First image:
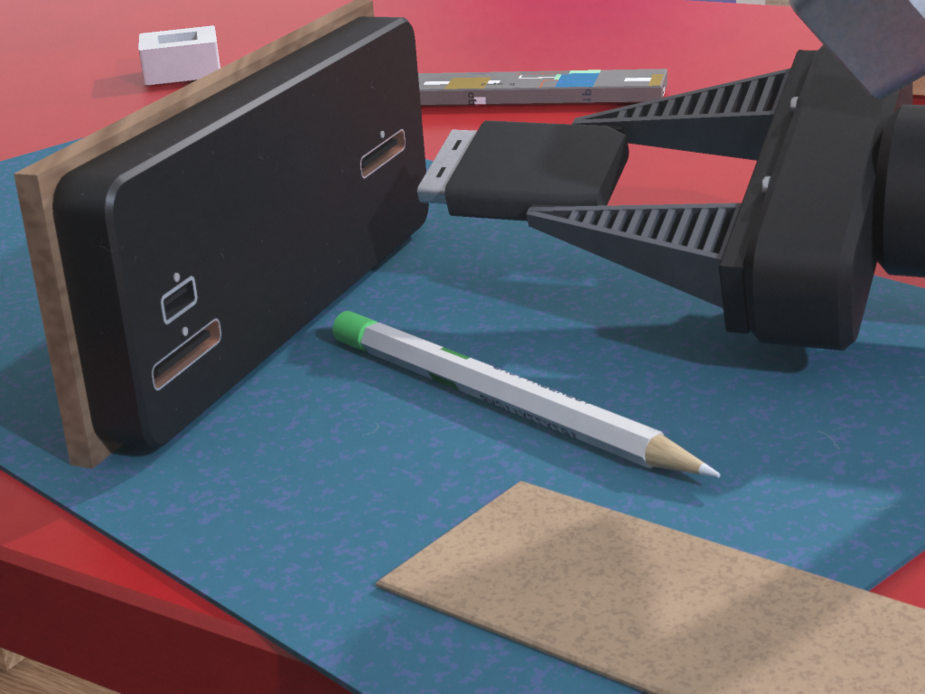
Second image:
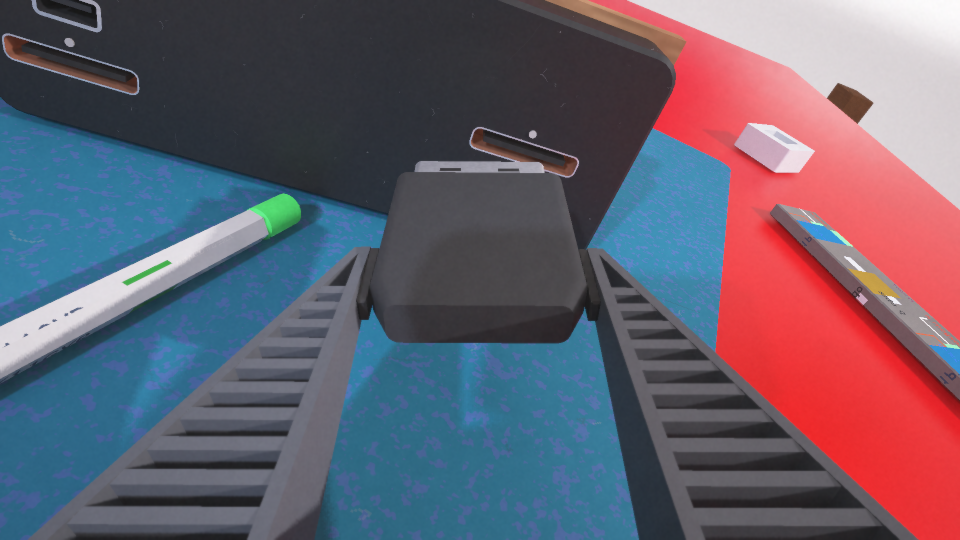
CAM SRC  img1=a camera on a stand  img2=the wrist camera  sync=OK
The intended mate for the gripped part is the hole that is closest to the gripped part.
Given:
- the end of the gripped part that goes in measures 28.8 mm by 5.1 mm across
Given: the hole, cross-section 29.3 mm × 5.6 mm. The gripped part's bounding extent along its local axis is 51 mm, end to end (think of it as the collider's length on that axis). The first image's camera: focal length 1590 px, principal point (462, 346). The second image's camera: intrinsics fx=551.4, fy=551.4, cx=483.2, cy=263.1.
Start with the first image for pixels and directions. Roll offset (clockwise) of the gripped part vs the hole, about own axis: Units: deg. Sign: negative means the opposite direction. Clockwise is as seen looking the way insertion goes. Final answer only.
-18
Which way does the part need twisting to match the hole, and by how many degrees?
Clockwise, 18°
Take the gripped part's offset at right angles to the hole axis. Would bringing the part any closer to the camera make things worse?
Yes
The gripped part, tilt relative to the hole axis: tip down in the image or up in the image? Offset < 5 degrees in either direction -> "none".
none
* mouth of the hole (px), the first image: (383, 153)
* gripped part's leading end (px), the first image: (436, 165)
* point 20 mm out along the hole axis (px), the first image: (447, 156)
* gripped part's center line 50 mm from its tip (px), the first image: (610, 175)
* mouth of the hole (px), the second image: (524, 152)
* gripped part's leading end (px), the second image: (479, 171)
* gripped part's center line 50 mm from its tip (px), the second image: (478, 320)
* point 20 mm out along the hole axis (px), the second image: (530, 189)
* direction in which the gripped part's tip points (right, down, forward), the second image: [0.00, -0.59, 0.80]
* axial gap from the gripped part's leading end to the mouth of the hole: 22.5 mm
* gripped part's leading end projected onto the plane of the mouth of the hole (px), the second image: (479, 131)
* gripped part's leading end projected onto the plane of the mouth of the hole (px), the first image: (362, 161)
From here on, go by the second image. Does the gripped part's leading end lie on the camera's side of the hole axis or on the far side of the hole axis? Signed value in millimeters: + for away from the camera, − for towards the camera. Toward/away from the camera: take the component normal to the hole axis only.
-7.1
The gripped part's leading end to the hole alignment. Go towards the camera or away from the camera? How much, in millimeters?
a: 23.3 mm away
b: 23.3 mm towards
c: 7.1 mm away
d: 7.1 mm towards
c
